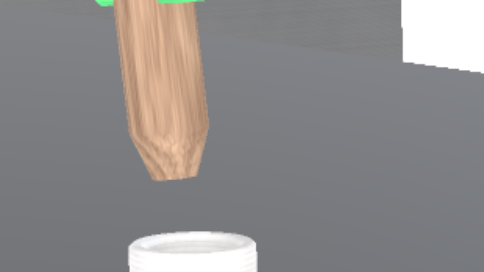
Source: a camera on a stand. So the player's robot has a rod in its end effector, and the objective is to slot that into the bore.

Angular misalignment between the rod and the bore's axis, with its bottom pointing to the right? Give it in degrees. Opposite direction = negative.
5
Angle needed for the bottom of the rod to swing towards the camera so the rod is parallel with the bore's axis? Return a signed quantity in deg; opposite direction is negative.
-3
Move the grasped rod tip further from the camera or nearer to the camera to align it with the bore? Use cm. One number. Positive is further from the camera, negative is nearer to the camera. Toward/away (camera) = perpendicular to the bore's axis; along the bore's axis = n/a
-0.5
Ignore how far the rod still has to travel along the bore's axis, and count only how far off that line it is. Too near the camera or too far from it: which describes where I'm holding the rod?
Too far from it.
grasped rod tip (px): (175, 177)
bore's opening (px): (192, 242)
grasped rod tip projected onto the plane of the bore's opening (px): (177, 234)
